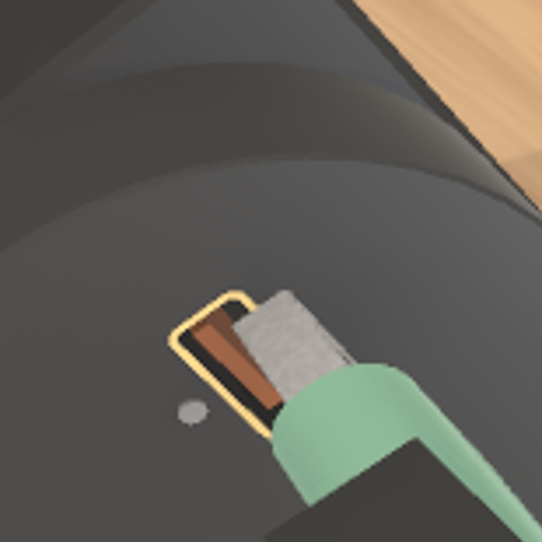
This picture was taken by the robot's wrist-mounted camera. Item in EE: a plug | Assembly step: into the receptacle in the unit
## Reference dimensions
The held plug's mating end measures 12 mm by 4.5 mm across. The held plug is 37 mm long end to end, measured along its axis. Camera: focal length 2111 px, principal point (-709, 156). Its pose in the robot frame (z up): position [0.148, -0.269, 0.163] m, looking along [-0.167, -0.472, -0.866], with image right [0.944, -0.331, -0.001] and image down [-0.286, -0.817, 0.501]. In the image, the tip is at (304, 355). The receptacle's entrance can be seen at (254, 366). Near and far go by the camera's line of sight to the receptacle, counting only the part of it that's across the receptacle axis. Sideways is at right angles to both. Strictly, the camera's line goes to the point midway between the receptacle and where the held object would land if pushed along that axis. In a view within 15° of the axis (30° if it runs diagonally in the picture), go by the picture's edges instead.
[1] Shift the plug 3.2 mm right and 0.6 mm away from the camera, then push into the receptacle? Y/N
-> No. That move goes the wrong way. Move the plug 3.2 mm left and 0.6 mm away from the camera. Then slide it straight in.
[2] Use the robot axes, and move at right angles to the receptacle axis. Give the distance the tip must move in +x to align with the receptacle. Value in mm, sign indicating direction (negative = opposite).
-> -2.9
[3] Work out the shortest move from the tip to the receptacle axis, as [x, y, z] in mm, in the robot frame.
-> [-2.9, -1.6, 0.0]
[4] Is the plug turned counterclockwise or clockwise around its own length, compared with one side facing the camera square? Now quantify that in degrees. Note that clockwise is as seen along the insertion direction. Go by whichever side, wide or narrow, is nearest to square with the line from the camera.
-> counterclockwise, 5°
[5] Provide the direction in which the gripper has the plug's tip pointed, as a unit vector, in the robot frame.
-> [-0.01, -0.02, -1.00]
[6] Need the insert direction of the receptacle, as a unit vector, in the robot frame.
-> [0.00, 0.00, -1.00]
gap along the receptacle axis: 2.1 mm
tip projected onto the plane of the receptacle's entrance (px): (292, 338)
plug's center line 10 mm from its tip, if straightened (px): (366, 442)
